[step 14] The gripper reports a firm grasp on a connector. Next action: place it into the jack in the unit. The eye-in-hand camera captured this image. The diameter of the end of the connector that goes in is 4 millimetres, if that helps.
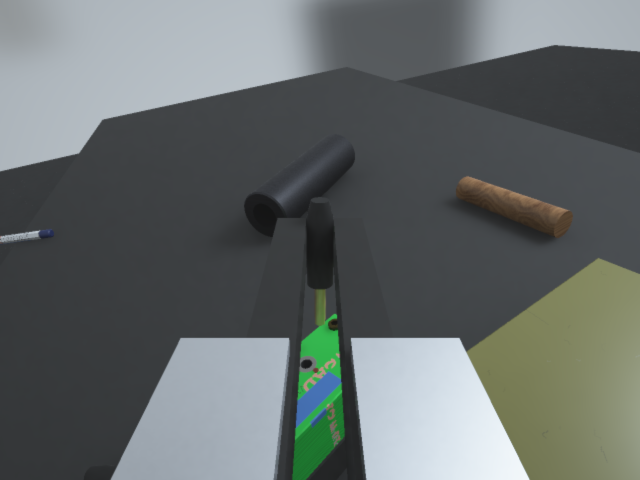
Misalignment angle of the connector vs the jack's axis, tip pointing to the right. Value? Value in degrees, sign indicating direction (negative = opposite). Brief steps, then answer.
Tip at x=320, y=323
30 mm back along its center line: x=320, y=253
If it were straight, that would be at x=307, y=259
The difference has a component of 14.4 px to the right
At about 2.87 px/mm, that's 14.4 / 2.87 = 5.0 mm
Its back end leans asin(5.0 / 30) = 10° that way, so its tip points to the left
Answer: -10
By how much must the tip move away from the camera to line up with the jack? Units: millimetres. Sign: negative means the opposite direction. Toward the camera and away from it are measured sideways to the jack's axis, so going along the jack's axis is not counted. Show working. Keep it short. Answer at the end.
Tip at x=320, y=323, jack at x=306, y=364
Gap along the axis ≈ 8.7 mm
Pushed straight in, it lands at x=323, y=339
Its miss has a component of 19.5 px further from the camera
Scale that way ≈ 1.96 px/mm
Offset = 19.5 / 1.96 = 9.9 mm
Answer: -9.9
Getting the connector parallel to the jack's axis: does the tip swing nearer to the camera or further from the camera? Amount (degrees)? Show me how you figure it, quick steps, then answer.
Tip at x=320, y=323
30 mm back along its center line: x=320, y=253
If it were straight, that would be at x=307, y=259
The difference has a component of 4.8 px further from the camera
At about 1.59 px/mm, that's 4.8 / 1.59 = 3.0 mm
Its back end leans asin(3.0 / 30) = 6° that way, so its tip points nearer to the camera
Answer: 6° further
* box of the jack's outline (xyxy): [300, 359, 312, 368]
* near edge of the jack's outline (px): x=307, y=368
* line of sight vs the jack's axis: 42°
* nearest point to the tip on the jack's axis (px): x=302, y=347
